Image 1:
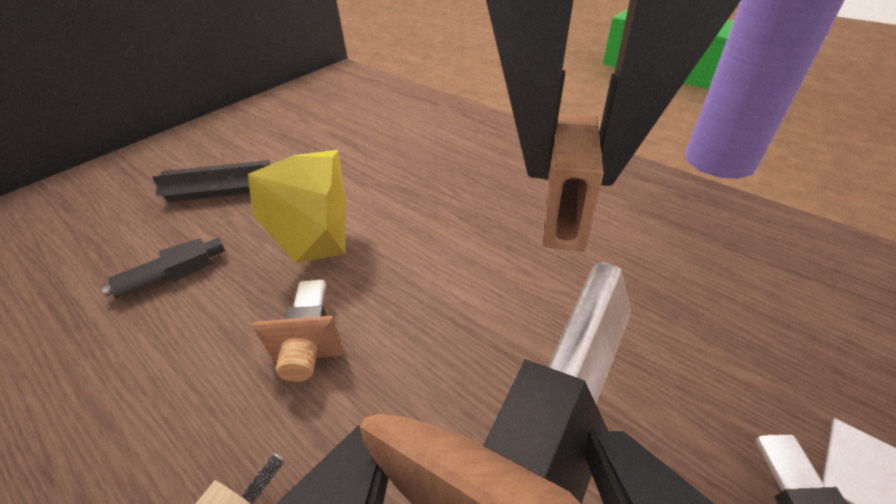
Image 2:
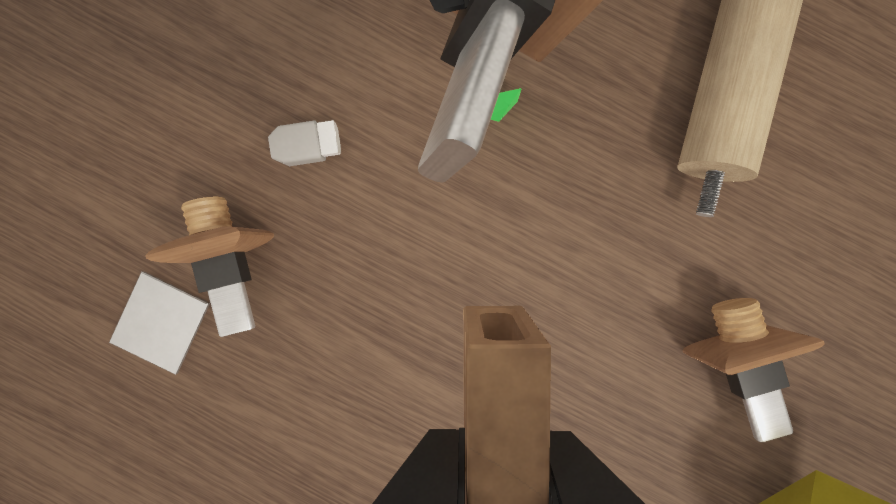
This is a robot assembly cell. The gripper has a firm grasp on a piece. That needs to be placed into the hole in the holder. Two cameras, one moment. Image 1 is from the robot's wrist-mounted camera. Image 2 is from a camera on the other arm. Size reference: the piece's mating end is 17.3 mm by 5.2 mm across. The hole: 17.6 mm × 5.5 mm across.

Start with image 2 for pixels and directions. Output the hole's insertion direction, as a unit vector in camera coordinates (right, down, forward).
[0.01, 1.00, 0.10]
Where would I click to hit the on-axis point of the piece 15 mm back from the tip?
[474, 79]
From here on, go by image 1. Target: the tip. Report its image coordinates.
[613, 288]
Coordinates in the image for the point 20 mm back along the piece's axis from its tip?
[575, 381]
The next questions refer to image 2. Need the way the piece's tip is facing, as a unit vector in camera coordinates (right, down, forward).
[-0.31, 0.92, -0.23]
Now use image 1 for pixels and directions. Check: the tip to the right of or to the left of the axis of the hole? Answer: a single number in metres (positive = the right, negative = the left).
+0.0079
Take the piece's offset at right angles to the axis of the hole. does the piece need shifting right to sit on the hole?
no
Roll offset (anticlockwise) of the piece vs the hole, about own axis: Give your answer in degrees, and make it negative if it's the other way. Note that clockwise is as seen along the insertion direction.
+18
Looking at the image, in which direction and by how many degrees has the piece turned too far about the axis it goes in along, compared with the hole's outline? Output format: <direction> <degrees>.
counterclockwise 18
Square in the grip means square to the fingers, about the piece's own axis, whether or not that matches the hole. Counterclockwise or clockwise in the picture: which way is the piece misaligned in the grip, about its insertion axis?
counterclockwise
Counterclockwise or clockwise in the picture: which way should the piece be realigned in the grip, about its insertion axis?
clockwise
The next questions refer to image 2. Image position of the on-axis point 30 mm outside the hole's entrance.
[500, 120]
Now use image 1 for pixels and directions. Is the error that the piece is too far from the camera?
Yes
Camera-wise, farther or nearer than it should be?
Farther
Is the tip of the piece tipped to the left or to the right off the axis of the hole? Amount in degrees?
22° right
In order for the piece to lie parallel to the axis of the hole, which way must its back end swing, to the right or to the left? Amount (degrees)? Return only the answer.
22° right
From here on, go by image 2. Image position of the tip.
[444, 163]
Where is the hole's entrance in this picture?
[500, 321]
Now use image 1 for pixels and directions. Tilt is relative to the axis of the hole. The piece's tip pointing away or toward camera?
toward
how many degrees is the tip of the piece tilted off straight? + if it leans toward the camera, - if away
+16°
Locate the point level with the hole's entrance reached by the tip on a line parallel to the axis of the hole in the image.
[606, 218]
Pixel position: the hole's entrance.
[570, 212]
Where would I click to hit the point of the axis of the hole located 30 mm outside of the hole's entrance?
[569, 302]
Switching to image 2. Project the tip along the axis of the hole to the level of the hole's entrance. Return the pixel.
[446, 321]
